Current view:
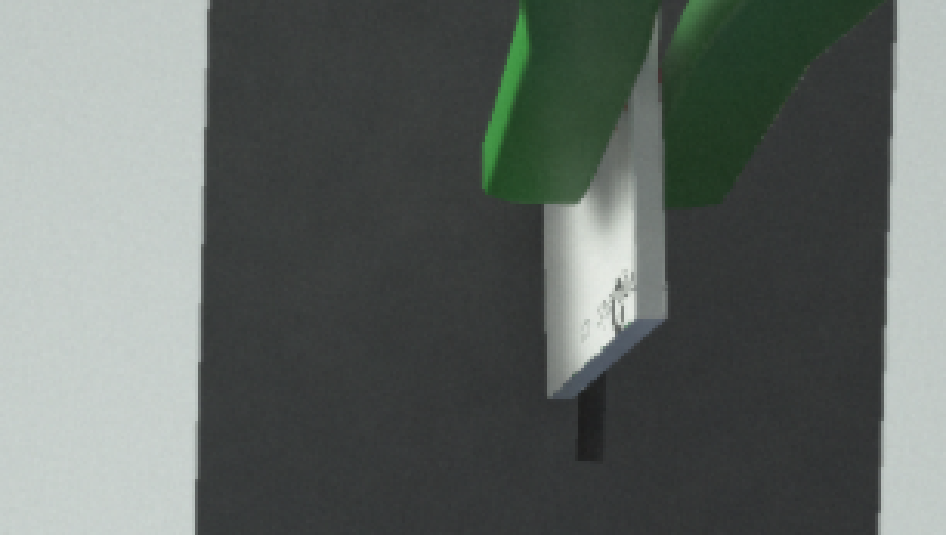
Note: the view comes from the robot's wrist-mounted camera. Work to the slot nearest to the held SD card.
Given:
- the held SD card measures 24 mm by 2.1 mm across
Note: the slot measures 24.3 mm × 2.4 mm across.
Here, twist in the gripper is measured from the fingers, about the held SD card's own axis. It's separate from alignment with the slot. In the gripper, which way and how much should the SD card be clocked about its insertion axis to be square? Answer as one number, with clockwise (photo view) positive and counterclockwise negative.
3.2°
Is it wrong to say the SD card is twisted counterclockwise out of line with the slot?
No
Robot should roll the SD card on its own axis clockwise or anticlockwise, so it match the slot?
clockwise
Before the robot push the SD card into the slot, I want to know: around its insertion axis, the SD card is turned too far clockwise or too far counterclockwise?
Too far counterclockwise
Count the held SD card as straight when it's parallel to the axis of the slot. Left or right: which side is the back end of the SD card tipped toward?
Left
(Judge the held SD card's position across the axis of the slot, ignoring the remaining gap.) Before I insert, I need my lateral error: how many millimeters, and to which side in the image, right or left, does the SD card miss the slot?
4 mm, left
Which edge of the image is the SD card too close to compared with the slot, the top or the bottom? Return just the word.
top
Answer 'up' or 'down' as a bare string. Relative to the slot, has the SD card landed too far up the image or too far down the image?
up
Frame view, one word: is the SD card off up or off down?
up
